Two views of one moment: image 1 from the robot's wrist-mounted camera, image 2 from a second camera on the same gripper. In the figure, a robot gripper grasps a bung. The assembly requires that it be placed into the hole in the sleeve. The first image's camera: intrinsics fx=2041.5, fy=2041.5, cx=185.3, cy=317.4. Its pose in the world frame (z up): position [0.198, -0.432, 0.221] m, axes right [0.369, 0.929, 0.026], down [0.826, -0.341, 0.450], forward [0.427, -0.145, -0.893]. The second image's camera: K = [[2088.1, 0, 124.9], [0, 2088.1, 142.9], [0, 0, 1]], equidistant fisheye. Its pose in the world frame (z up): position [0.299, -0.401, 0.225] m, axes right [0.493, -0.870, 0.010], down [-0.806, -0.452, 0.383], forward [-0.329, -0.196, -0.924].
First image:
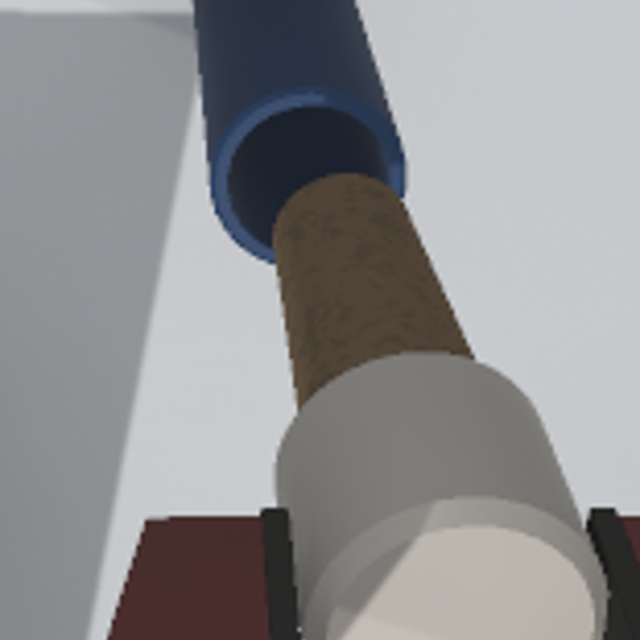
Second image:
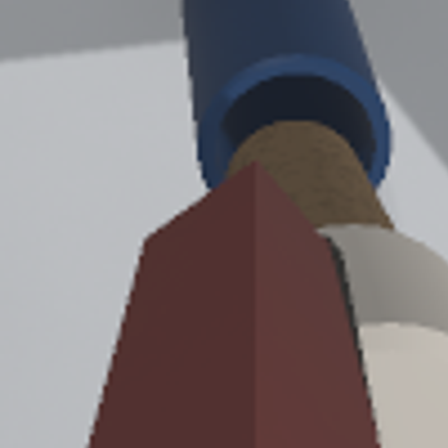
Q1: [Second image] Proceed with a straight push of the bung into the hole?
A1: No. Tilt the bung's rear end 4° away from the camera, pivoting on its tip. Shift the bung 0.7 mm right and 1.4 mm away from the camera. Then guide it straight in.
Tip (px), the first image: [342, 236]
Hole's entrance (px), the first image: [308, 182]
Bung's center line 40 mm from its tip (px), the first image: [450, 602]
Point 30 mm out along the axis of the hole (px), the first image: [349, 381]
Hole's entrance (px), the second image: [295, 148]
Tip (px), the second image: [293, 186]
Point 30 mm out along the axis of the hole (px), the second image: [337, 342]
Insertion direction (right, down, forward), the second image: [-0.01, -0.38, 0.92]
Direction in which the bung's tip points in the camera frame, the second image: [-0.03, -0.31, 0.95]
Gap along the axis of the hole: 9.4 mm
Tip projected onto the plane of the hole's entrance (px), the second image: [282, 133]
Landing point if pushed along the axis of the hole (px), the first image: [329, 181]

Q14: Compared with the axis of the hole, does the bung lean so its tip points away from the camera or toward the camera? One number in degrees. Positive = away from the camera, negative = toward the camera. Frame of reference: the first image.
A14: -4

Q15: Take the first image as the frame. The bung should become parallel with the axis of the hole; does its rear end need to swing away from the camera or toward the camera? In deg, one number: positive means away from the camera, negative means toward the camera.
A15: -4
